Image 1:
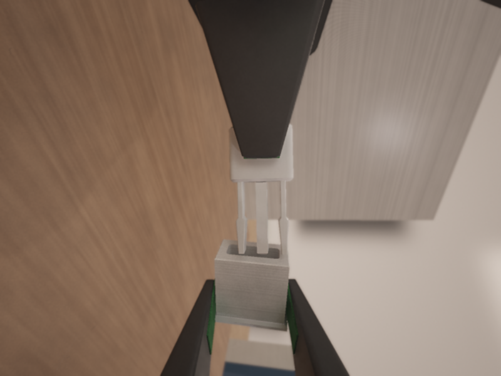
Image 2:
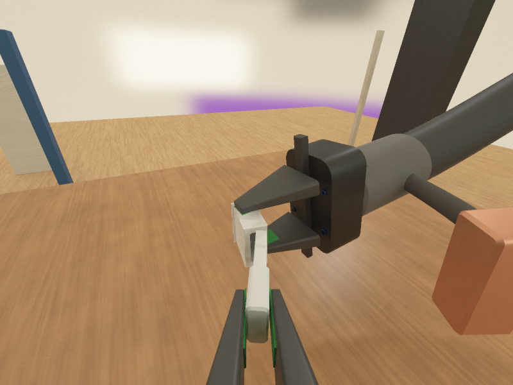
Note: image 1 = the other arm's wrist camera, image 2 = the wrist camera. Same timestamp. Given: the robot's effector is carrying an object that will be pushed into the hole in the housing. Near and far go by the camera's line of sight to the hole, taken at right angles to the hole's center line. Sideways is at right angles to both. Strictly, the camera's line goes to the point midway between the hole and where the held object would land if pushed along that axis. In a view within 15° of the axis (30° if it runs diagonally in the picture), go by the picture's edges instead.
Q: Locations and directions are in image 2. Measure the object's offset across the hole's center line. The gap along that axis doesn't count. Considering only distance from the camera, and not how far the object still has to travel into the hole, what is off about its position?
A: It is too close to the camera
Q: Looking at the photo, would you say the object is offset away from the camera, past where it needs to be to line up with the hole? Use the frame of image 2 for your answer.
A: No
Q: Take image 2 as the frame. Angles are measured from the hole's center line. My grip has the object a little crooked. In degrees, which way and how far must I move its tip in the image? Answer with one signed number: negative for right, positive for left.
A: 20°
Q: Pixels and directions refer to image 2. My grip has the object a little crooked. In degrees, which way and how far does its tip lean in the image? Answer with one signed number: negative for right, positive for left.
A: -20°
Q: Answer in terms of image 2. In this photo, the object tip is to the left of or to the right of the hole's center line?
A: right
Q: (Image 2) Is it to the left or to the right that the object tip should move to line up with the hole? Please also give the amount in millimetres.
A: 3.9 mm left
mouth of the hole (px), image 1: (253, 251)
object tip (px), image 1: (263, 252)
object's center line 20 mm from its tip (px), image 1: (261, 202)
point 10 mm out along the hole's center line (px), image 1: (253, 230)
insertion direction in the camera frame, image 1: [-0.02, 0.94, 0.33]
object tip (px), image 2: (261, 242)
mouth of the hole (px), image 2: (256, 247)
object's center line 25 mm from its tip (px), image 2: (259, 276)
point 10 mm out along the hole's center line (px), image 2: (261, 257)
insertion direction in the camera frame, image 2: [-0.26, -0.40, 0.88]
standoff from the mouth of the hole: 1.9 mm
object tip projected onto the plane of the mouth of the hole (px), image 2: (260, 240)
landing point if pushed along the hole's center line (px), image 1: (262, 256)
